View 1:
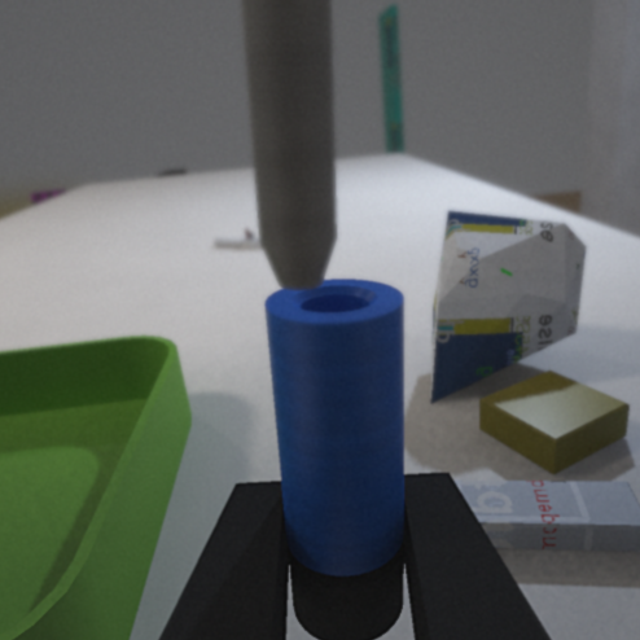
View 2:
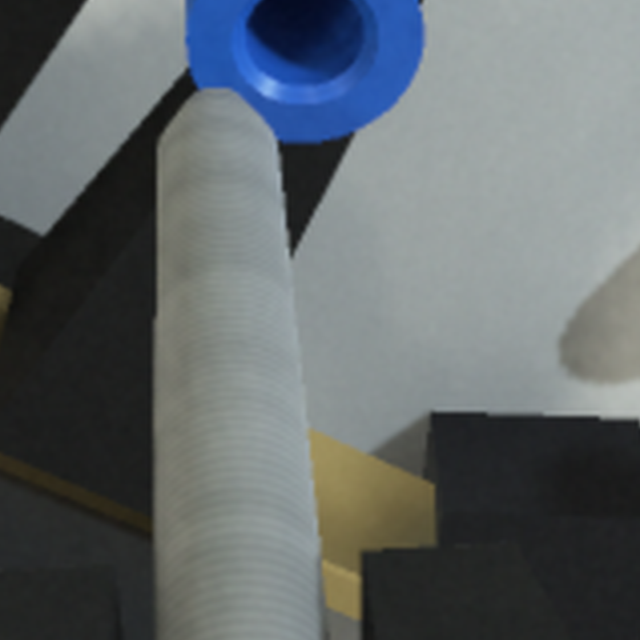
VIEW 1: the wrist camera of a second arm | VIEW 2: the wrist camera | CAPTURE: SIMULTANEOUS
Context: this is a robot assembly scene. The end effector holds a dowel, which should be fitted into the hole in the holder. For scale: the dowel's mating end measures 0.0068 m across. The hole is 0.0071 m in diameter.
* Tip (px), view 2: (215, 116)
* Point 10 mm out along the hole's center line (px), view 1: (329, 197)
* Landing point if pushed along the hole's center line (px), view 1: (303, 318)
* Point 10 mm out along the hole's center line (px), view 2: (317, 130)
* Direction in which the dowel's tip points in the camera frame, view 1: [0.02, 0.93, 0.38]
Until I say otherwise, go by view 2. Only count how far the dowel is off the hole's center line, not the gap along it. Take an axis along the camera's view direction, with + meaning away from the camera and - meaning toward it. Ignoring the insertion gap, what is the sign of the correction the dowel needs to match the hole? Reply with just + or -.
-
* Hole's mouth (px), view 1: (334, 298)
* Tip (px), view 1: (300, 283)
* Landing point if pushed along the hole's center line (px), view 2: (214, 86)
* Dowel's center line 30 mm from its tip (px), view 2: (234, 490)
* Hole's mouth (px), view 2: (305, 41)
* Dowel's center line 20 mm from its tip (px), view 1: (288, 31)
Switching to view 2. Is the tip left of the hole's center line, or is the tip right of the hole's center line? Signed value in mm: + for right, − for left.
-5.5
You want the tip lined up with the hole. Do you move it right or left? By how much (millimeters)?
Right, 5.5 mm
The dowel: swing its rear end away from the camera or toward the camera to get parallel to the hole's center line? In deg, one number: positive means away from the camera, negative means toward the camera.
-1
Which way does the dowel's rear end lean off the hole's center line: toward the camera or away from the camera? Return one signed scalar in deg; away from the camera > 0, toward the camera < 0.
1
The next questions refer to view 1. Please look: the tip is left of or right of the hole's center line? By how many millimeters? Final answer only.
Left, 3.1 mm
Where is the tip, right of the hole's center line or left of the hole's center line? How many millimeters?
Left, 3.1 mm
